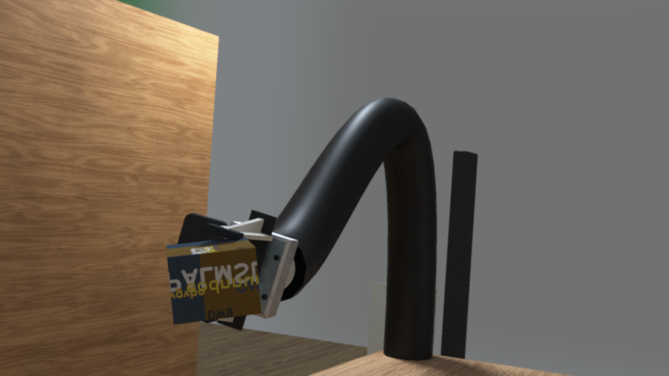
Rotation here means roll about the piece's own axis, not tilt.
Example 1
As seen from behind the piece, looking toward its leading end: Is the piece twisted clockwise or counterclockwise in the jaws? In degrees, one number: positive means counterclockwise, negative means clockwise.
-23
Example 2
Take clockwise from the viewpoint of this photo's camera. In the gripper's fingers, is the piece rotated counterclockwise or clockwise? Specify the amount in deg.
Counterclockwise, 23°
